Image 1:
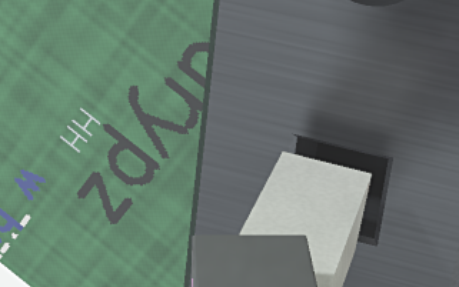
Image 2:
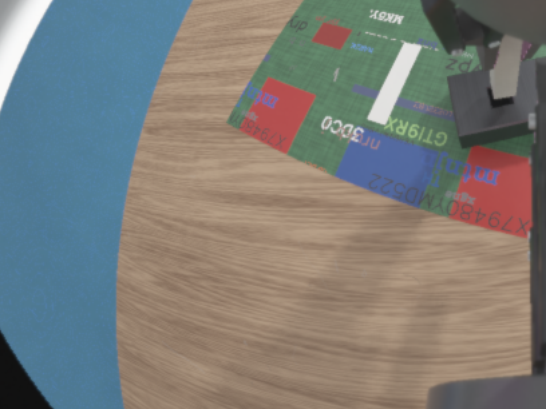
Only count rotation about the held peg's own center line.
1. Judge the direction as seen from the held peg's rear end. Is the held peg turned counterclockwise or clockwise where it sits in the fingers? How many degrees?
7° clockwise

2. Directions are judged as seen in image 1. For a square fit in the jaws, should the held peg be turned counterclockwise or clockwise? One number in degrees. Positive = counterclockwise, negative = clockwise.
7

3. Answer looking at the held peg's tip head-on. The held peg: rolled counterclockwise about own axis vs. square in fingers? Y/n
Yes

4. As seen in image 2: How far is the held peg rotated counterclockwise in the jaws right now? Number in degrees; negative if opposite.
-7
